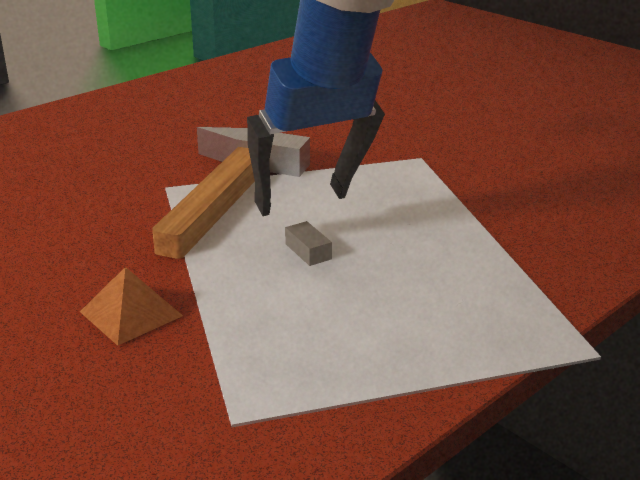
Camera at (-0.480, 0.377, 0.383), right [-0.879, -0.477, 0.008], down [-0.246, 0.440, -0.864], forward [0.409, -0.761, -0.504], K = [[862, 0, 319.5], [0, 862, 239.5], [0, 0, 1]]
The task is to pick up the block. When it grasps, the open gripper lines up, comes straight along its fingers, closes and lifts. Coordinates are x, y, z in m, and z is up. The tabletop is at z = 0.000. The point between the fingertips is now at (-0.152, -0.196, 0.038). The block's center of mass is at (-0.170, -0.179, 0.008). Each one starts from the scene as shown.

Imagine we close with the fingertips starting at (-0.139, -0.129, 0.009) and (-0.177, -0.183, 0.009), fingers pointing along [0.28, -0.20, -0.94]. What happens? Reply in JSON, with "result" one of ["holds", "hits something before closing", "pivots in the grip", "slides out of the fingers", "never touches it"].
{"result": "hits something before closing"}

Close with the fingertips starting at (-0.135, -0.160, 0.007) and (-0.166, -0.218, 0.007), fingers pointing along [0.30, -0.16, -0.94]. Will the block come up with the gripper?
Yes.

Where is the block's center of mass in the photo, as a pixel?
(308, 243)
